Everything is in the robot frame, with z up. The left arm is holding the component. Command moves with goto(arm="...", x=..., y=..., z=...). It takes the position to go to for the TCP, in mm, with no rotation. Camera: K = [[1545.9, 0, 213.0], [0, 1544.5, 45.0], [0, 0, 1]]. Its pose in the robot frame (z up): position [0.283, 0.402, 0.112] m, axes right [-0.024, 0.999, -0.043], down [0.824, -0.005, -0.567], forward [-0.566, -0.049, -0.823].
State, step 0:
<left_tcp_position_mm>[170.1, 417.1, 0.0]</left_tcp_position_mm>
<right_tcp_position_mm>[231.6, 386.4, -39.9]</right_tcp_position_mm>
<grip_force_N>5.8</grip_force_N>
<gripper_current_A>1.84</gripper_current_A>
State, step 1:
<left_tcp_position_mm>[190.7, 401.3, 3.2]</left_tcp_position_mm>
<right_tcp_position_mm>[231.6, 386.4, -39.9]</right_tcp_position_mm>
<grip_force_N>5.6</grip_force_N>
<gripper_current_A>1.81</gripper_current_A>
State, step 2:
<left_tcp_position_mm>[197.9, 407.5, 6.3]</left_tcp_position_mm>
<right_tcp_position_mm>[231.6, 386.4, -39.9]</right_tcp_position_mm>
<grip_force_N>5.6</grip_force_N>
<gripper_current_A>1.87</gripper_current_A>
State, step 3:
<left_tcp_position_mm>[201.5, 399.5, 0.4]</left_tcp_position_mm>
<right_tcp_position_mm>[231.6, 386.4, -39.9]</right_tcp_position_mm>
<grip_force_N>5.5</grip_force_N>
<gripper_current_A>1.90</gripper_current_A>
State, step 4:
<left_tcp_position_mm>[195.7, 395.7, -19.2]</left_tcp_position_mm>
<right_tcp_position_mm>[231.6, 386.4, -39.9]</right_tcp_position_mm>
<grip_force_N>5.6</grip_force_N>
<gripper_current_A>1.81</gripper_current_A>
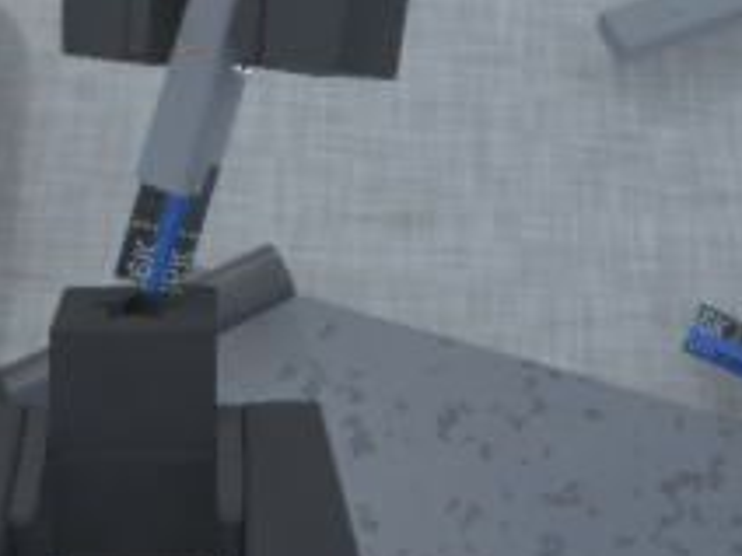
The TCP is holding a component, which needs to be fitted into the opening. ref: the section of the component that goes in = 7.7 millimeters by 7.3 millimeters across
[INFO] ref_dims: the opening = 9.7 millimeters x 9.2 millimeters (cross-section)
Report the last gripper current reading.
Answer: 1.81 A
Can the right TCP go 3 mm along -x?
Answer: goto(arm="right", x=228.6, y=386.4, z=-39.9)
